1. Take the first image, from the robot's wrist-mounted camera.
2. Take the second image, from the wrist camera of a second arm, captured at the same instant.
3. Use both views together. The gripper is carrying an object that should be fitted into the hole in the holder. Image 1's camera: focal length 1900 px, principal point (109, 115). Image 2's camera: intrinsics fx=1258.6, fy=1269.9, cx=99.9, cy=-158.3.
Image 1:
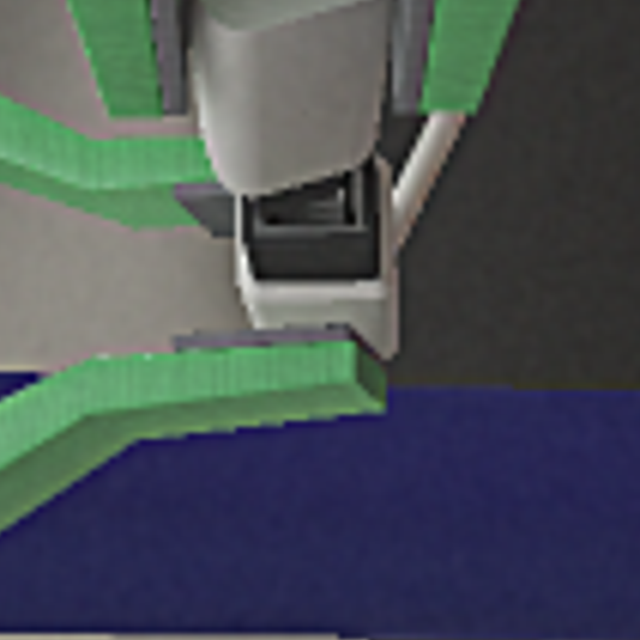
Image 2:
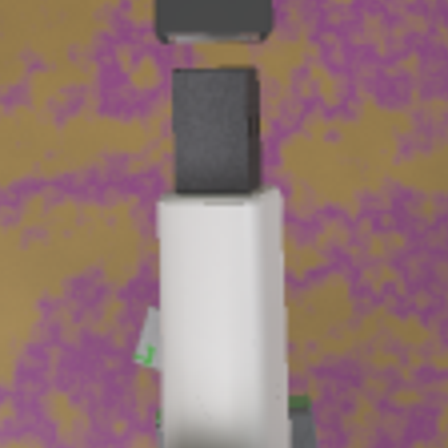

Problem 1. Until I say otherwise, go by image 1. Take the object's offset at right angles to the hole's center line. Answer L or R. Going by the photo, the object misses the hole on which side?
L

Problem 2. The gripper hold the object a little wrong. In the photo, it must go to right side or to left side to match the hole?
Right side

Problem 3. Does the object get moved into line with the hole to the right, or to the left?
right

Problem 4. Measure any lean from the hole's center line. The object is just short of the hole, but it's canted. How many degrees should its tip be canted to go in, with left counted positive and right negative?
-4°

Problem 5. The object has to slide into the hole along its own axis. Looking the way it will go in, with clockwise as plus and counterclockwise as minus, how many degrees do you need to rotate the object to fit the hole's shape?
+16°

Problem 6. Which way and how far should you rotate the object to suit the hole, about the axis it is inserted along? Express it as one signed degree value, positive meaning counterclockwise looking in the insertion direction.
-16°

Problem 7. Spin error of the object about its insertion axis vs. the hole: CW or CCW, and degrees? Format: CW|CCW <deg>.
CCW 16
